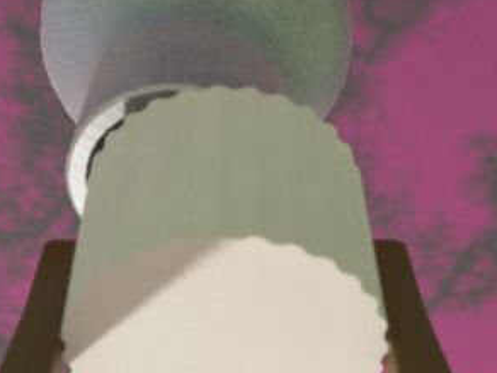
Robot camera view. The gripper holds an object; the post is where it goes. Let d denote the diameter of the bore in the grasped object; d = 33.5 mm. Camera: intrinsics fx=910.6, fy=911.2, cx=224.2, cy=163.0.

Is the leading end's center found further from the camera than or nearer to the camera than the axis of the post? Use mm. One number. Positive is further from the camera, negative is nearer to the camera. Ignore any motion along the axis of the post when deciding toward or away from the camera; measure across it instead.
-1.5

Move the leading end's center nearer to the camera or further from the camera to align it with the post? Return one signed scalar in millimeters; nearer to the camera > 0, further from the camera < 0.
-1.5

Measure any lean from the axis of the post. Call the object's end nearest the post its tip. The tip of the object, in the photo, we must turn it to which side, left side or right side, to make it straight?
right
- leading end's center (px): (224, 198)

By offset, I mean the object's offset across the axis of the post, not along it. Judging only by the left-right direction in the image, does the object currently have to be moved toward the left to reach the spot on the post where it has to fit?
Yes

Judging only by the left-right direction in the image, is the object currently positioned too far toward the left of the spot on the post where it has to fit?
No

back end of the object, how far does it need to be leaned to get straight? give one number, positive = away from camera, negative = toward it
-5°

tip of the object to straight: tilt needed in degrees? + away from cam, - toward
+5°
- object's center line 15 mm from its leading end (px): (224, 278)
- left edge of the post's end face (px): (69, 176)
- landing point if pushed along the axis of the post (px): (225, 181)
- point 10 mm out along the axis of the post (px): (173, 229)
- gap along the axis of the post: 4.0 mm
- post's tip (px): (178, 185)
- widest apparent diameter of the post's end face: 219 px
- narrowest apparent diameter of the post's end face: 176 px
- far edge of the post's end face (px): (173, 268)
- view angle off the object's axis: 42°
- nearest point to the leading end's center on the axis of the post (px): (176, 202)
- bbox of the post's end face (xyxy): [70, 90, 288, 268]
